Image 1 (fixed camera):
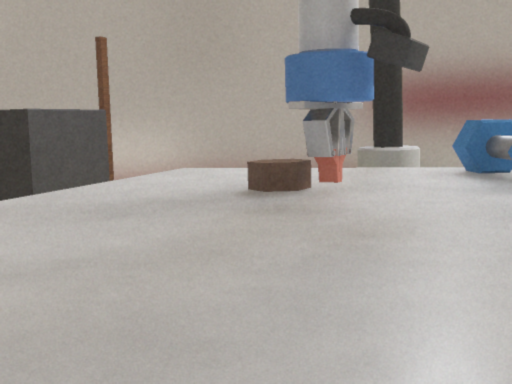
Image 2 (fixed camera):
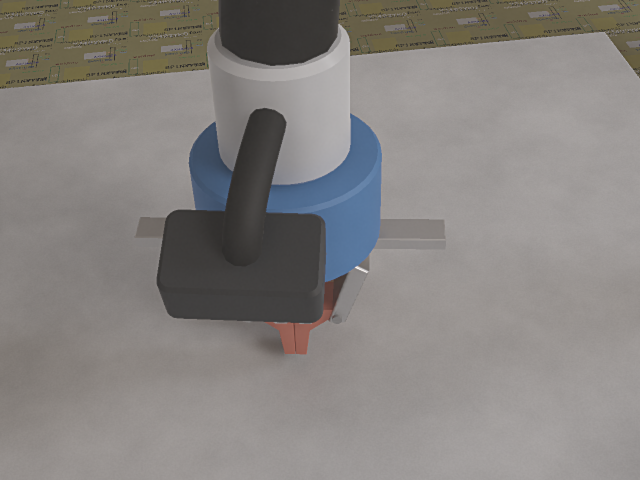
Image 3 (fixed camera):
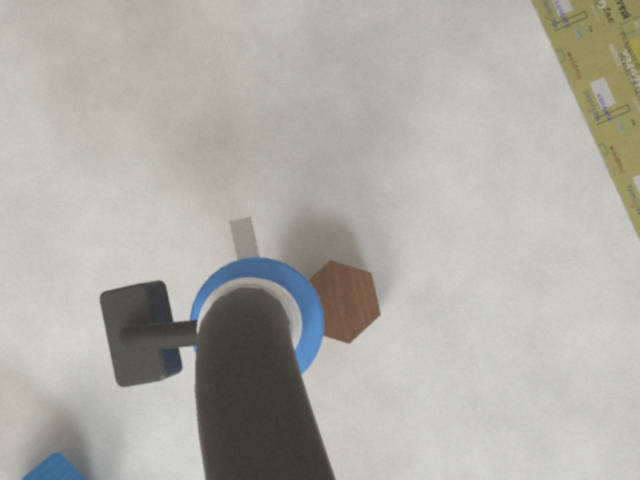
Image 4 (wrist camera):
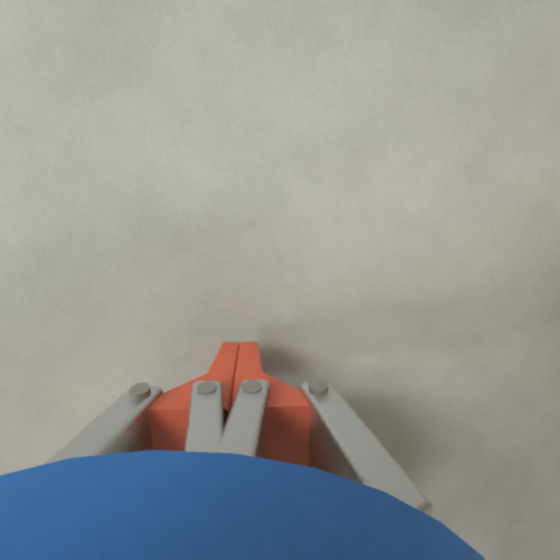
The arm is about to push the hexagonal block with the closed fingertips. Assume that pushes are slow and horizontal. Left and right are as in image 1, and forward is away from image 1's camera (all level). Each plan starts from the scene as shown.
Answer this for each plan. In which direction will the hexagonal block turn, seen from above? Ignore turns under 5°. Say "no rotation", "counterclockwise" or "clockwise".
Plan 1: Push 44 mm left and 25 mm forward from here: no rotation
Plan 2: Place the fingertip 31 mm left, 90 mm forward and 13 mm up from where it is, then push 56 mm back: clockwise
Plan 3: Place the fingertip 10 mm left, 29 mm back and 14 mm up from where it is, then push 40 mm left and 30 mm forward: clockwise
